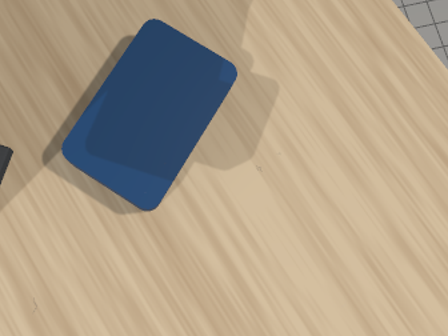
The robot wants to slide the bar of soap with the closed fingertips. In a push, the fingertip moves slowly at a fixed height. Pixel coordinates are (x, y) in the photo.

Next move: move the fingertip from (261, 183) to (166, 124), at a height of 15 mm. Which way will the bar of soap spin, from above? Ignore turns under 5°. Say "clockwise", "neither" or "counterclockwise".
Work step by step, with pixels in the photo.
In the photo, it goes mostly left.
The center of mass is at (150, 115).
The push's line passes through the center of mass.
Pushing left, through the center of mass, slides it with almost no turn.
Answer: neither
